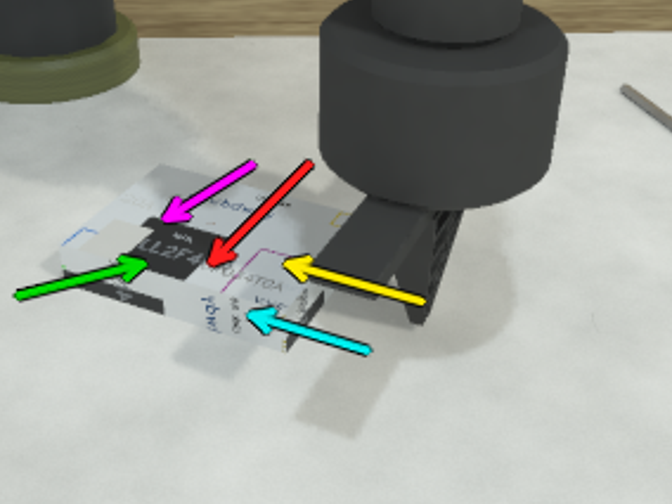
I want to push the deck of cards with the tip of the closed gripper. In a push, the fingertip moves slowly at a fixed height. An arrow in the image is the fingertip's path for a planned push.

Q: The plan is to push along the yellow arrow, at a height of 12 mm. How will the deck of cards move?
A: It slides along with almost no turn.
